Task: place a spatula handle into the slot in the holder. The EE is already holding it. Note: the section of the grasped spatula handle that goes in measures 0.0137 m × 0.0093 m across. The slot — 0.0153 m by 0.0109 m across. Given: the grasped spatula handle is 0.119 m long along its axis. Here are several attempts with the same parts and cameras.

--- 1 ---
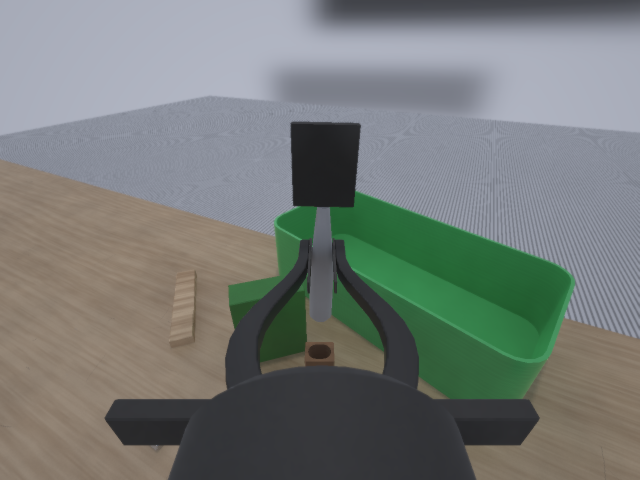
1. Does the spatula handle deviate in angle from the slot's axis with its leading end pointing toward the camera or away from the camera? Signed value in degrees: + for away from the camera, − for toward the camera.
-0.7
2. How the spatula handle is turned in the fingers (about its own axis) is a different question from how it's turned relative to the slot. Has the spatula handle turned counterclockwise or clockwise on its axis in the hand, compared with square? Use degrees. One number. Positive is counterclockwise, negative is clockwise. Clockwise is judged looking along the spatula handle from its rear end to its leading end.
0.0
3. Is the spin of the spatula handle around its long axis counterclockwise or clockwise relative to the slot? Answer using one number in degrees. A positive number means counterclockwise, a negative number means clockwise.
0.0
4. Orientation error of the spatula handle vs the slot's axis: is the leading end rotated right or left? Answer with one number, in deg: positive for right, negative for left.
-1.3
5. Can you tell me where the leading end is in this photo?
(320, 318)
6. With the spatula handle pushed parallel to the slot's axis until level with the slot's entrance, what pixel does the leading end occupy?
(320, 346)

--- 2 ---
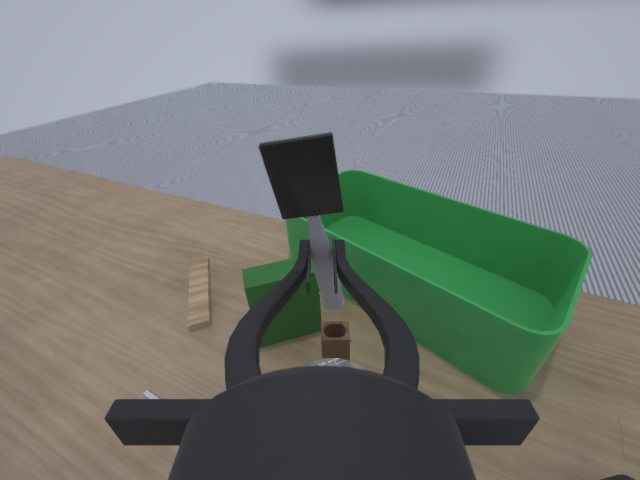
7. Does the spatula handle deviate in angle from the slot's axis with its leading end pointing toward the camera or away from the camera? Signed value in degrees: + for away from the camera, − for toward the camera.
7.7
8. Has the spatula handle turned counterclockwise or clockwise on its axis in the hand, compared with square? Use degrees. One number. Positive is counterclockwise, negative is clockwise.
-0.3
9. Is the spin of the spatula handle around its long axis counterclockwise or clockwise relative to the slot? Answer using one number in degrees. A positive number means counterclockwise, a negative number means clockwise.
-1.1
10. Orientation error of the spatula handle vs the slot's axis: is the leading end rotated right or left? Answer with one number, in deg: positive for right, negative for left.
6.6
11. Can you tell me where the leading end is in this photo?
(334, 306)
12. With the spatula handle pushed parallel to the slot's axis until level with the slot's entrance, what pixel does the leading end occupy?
(335, 323)

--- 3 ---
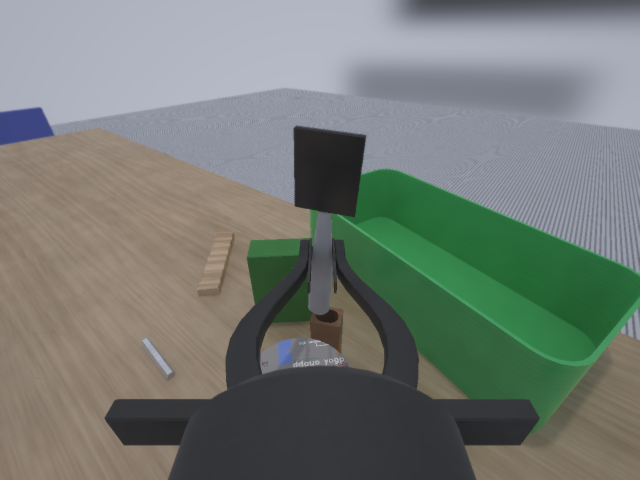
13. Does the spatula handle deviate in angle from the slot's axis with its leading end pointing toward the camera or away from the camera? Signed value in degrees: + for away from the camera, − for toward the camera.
5.8
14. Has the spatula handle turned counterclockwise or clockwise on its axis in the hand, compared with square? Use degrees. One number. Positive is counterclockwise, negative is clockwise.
-14.0
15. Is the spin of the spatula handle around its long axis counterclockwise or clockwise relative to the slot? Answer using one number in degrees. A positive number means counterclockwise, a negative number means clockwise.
-1.1
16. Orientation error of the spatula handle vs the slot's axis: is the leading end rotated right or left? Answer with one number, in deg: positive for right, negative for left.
-2.8
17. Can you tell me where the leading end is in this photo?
(318, 311)
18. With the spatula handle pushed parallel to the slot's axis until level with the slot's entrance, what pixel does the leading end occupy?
(318, 312)

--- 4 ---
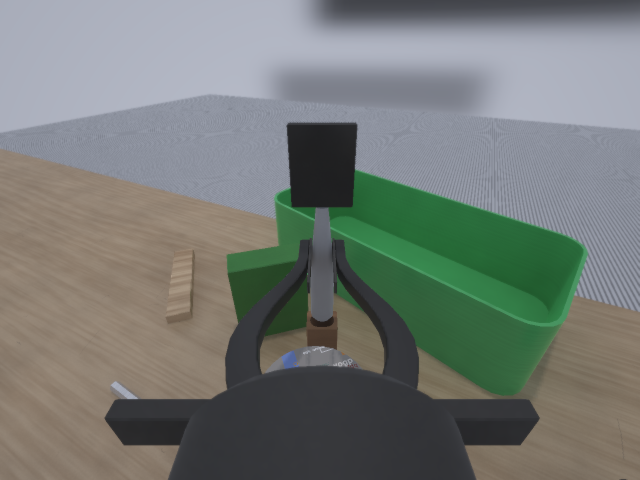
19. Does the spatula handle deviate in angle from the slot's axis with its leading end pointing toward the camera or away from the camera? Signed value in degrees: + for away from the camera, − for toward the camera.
0.0
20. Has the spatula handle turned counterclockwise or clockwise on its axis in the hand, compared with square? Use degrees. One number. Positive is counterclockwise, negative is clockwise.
0.0
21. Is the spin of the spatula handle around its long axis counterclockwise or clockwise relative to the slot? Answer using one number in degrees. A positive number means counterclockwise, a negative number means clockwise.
0.0
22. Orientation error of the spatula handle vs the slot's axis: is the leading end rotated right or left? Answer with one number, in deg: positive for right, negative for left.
0.0
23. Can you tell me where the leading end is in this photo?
(322, 317)
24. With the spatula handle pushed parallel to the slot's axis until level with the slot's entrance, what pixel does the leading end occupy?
(322, 320)

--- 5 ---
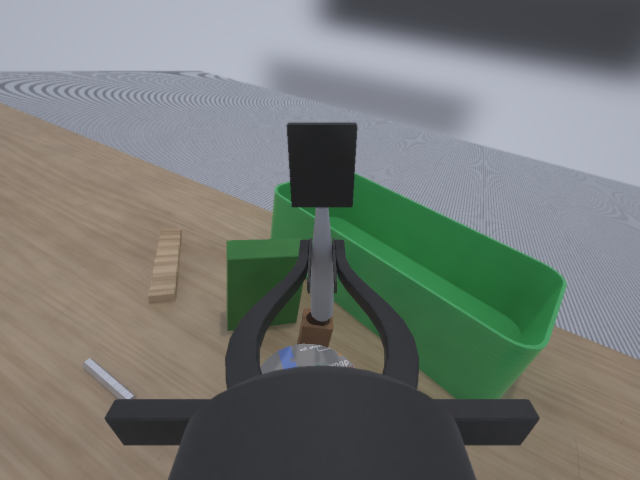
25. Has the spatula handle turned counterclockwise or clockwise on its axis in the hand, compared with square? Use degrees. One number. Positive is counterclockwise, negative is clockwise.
0.0
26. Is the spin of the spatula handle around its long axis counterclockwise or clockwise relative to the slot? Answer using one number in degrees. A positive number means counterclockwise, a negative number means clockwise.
0.0
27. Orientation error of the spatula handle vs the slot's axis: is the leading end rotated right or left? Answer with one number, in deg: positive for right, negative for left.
9.3
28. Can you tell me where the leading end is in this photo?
(322, 317)
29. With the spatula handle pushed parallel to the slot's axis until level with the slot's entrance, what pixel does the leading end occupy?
(321, 319)

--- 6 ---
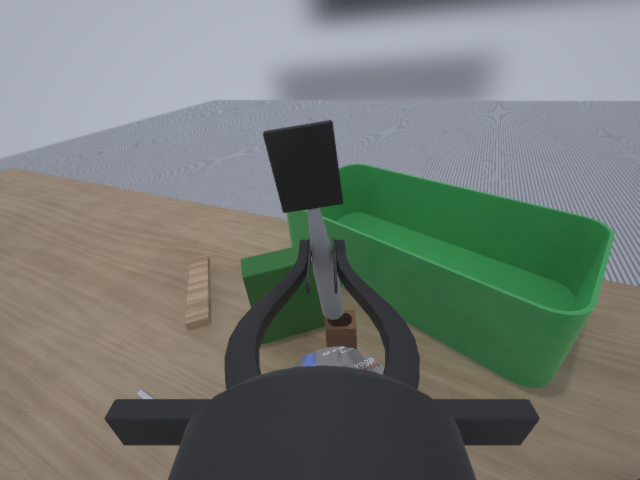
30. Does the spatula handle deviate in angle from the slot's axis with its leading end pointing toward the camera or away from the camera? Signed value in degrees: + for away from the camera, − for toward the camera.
0.5
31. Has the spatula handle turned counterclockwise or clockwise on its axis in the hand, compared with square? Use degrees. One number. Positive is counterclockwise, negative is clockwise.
1.8
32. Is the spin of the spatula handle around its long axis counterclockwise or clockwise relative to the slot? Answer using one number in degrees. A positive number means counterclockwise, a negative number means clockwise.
1.7
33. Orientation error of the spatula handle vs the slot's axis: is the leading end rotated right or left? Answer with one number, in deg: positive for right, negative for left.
4.5
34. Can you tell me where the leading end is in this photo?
(334, 316)
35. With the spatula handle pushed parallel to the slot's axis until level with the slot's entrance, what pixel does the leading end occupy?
(334, 316)

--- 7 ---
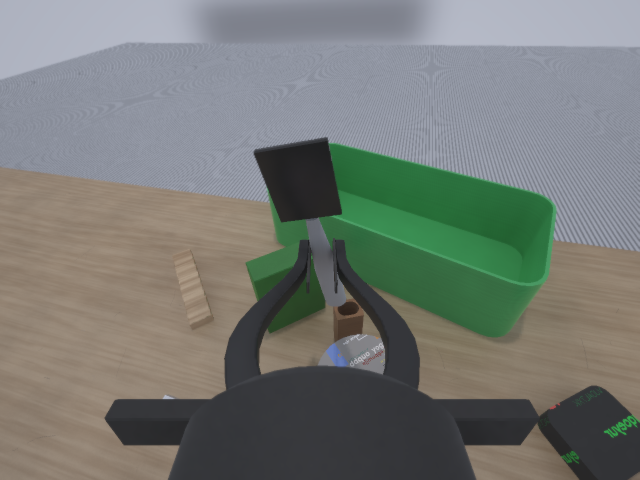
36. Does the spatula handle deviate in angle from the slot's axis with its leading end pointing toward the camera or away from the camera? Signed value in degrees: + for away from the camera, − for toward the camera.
4.1
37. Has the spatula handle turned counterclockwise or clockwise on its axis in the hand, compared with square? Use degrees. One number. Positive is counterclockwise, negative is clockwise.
-0.9
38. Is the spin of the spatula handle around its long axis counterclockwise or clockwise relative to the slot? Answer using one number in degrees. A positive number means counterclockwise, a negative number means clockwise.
-12.1
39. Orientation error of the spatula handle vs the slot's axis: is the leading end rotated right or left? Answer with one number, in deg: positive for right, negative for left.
8.4
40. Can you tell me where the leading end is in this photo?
(336, 302)
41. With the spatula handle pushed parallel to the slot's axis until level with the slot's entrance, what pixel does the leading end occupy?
(337, 315)

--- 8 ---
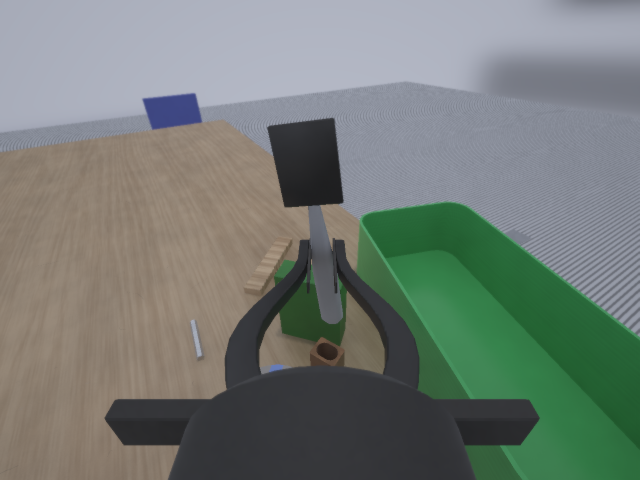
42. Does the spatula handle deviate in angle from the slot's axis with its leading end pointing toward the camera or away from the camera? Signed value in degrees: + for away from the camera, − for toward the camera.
-5.1
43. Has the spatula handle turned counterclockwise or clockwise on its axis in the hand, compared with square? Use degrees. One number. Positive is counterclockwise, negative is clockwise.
-7.6
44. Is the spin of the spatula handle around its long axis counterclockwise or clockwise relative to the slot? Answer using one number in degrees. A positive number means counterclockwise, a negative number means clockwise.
26.4
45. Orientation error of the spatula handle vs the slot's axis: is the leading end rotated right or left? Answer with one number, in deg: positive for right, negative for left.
6.8
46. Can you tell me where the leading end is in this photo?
(333, 320)
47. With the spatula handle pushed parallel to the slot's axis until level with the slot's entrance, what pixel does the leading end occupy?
(333, 349)
